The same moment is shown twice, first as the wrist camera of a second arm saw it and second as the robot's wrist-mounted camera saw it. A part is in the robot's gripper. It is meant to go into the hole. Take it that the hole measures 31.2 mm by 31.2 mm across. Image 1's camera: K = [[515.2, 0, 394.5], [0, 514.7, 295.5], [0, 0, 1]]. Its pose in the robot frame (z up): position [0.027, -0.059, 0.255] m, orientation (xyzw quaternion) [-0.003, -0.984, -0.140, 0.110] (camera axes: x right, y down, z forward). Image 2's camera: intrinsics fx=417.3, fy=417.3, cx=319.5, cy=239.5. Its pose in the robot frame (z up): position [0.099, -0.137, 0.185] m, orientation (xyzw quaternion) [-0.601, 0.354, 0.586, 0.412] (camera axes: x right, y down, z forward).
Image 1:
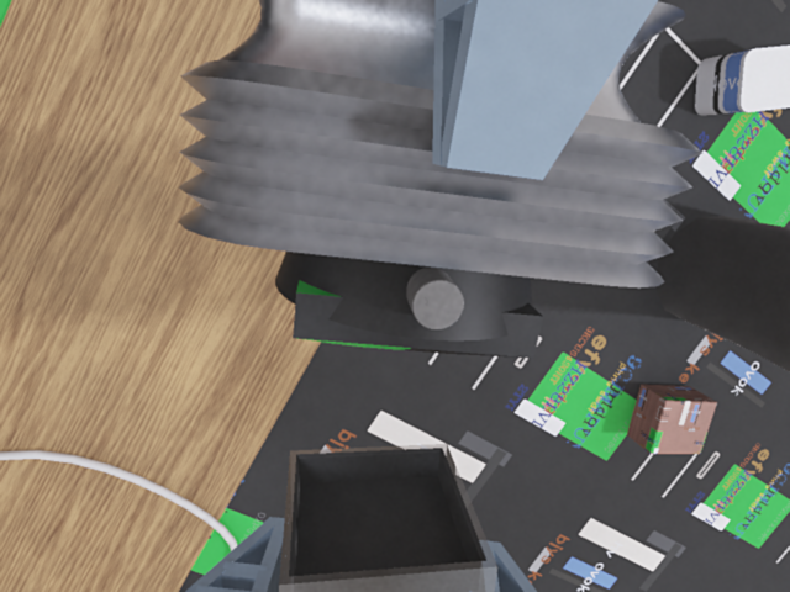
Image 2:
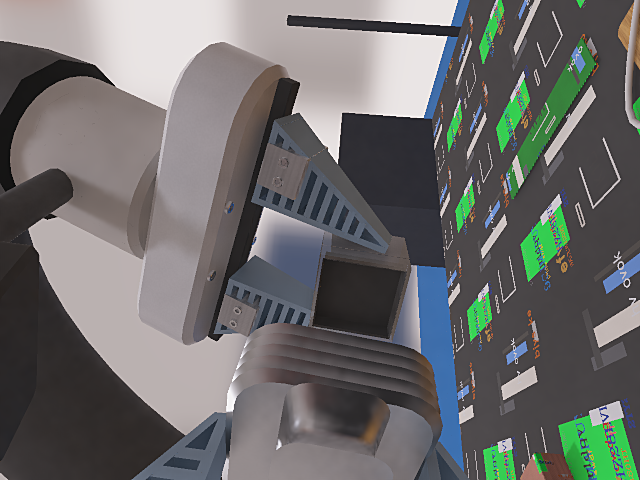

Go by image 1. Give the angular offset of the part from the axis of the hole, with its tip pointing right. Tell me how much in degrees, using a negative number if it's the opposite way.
-5
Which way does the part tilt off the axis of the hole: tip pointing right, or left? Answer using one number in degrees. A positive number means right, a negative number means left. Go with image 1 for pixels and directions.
-5
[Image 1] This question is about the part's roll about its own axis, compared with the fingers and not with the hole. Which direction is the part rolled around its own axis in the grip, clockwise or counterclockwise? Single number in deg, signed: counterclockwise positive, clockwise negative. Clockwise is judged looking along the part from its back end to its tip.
-6
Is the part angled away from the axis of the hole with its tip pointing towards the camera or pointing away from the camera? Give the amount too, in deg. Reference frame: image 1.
1° towards
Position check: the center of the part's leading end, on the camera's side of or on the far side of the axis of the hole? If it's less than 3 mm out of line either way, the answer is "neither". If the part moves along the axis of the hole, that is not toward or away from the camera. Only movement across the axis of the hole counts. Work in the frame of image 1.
camera's side
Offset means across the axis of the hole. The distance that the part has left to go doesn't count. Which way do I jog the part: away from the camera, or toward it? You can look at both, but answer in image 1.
away
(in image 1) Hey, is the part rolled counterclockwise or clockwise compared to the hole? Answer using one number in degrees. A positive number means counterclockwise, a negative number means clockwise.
-2
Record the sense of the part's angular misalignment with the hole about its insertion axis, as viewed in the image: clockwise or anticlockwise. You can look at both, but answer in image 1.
clockwise
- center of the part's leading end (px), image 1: [398, 333]
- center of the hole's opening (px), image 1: [379, 500]
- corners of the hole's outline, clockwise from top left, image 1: [299, 456], [440, 449], [481, 557], [293, 572]
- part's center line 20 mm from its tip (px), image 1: [417, 206]
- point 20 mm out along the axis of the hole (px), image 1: [383, 408]
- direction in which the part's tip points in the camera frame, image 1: [-0.14, 0.95, 0.29]
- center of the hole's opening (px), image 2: [357, 300]
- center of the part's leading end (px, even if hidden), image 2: [331, 363]
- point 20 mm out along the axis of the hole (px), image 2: [357, 331]
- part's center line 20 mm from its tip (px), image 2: [326, 417]
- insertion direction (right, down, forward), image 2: [0.09, -0.42, 0.90]
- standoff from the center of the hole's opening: 37.7 mm
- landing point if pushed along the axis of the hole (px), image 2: [337, 298]
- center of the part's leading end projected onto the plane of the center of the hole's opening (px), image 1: [388, 530]
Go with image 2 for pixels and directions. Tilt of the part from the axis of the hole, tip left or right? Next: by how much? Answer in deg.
1° right
